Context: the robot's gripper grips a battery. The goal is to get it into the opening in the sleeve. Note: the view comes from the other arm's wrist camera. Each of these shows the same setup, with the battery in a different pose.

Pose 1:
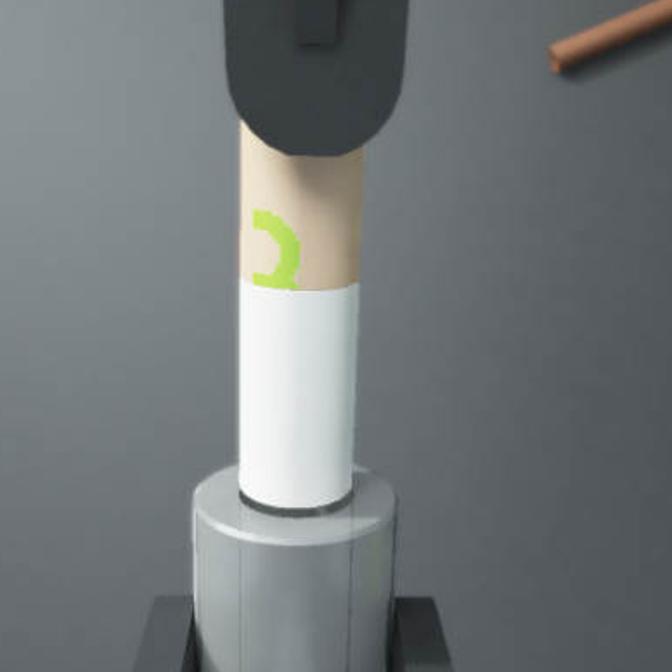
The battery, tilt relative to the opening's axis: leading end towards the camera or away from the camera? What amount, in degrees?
away, 1 degree
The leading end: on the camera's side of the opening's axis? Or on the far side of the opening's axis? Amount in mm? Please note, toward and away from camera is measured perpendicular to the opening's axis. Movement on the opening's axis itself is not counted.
0 mm
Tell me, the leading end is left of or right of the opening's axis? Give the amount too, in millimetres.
0 mm
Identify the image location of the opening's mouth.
(296, 492)

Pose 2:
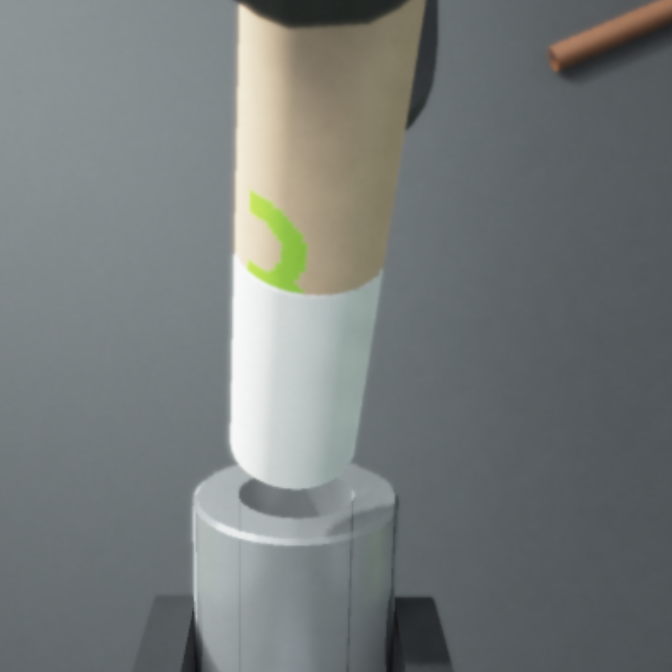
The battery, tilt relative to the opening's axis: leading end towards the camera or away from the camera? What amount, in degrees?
away, 27 degrees
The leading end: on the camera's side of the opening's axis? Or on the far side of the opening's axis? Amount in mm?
camera's side, 7 mm
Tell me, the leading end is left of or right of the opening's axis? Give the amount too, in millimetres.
0 mm
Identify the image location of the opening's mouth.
(296, 492)

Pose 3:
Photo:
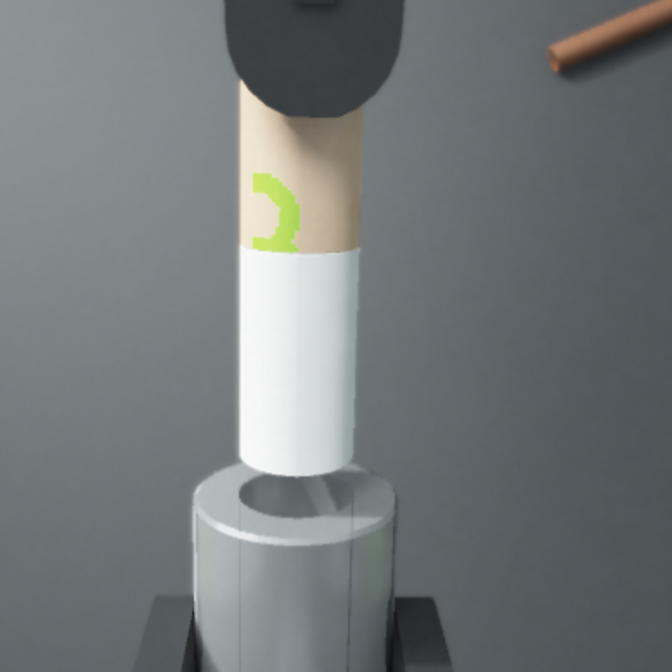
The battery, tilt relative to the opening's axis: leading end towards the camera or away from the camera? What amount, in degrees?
0 degrees
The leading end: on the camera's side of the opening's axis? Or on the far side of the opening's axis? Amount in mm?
0 mm
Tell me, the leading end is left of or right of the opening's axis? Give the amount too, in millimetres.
0 mm
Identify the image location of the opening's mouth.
(296, 492)

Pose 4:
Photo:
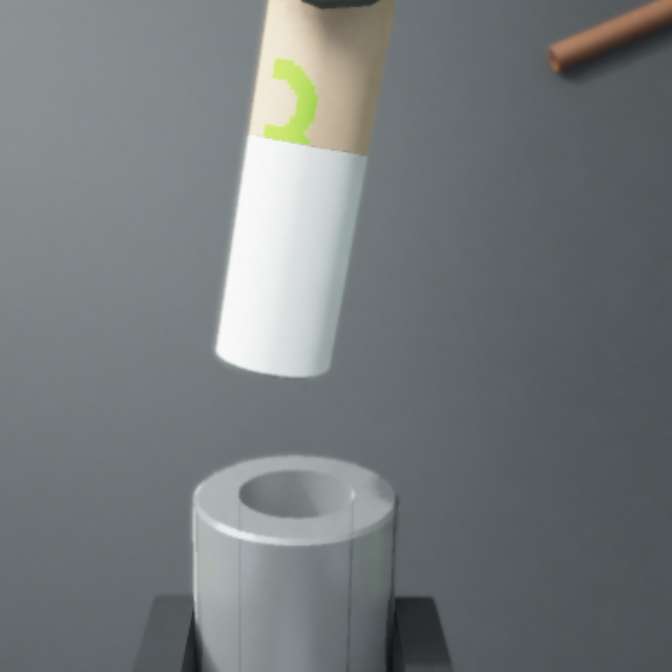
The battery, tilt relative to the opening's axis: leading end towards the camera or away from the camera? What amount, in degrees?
away, 1 degree
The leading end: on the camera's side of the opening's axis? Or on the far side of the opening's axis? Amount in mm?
far side, 1 mm
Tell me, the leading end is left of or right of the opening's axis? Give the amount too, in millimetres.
left, 2 mm
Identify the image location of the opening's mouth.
(296, 492)
